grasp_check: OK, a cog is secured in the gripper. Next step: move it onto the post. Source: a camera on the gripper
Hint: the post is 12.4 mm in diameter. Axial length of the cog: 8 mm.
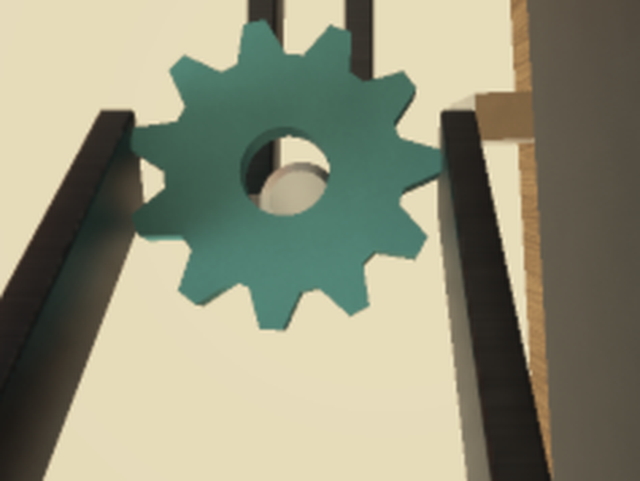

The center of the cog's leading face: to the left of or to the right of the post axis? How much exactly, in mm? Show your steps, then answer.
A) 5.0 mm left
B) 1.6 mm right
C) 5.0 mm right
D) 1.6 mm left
Leading end at (288, 178), post at (300, 200)
Gap along the axis ≈ 2.4 mm
Pushed straight on, it lands at (289, 181)
Its miss has a component of 10.9 px to the left
Scale that way ≈ 6.64 px/mm
Offset = 10.9 / 6.64 = 1.6 mm
Answer: D

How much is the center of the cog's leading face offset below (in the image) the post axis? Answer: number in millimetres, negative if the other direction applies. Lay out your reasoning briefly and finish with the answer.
Leading end at (288, 178), post at (300, 200)
Gap along the axis ≈ 2.4 mm
Pushed straight on, it lands at (289, 181)
Its miss has a component of 19.7 px toward the top of the picture
Scale that way ≈ 6.59 px/mm
Offset = 19.7 / 6.59 = 3.0 mm
Answer: -3.0

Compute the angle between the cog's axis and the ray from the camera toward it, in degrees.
9
